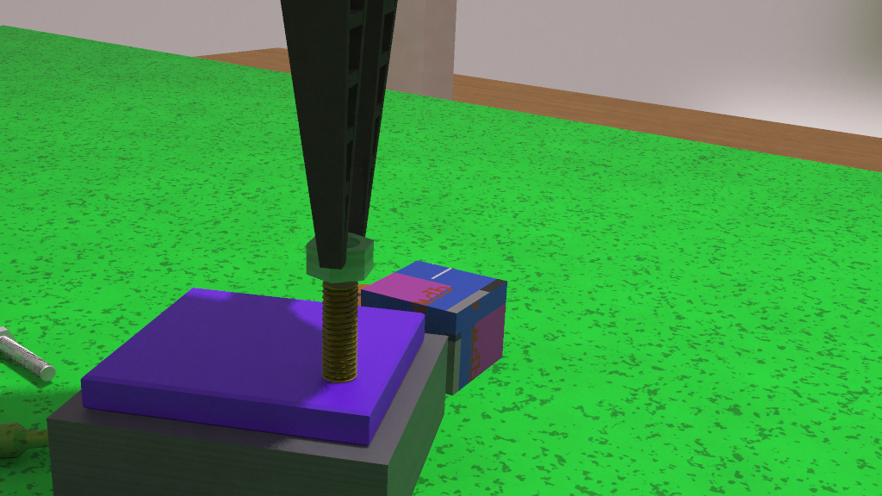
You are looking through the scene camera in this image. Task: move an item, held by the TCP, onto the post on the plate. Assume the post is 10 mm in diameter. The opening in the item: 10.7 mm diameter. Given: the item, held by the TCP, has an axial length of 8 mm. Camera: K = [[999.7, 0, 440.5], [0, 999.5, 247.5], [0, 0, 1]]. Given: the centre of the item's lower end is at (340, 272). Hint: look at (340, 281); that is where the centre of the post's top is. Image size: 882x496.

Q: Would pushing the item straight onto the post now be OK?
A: Yes. It's lined up and straight, so guide it straight on.
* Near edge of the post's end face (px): (340, 288)
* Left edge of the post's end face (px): (322, 281)
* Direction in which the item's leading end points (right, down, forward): [-0.04, 0.95, 0.31]
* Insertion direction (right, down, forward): [-0.04, 0.95, 0.31]
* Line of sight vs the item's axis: 70 degrees
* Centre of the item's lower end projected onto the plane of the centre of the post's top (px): (339, 281)
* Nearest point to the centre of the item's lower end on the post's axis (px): (340, 272)
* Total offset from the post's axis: 0.2 mm
